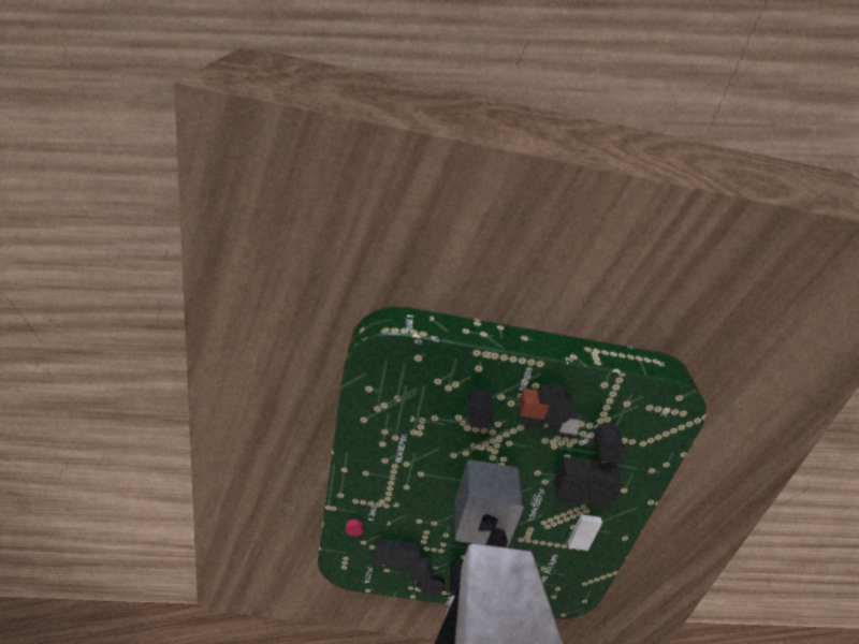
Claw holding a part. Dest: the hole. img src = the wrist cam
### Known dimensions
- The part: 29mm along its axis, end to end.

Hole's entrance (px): (488, 523)
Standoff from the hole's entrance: 1 mm

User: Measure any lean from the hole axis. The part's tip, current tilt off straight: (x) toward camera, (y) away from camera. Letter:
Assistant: y

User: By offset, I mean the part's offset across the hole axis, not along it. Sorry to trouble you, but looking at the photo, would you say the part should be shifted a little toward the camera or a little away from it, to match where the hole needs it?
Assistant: toward

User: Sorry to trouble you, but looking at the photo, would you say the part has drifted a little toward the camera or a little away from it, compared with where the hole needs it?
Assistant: away

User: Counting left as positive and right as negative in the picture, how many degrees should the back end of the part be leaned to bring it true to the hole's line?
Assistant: -20°

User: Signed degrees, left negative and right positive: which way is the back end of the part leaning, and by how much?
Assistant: -20°
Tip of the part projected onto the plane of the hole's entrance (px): (500, 529)
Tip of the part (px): (500, 535)
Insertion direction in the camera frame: [0.03, -0.55, 0.83]

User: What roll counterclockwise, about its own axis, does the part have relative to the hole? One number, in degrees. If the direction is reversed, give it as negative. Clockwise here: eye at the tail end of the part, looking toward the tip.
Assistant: +27

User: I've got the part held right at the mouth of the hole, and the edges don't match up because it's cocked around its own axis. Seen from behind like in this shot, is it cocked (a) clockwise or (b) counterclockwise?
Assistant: b
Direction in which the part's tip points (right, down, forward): [0.37, -0.44, 0.82]
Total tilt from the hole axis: 21 degrees
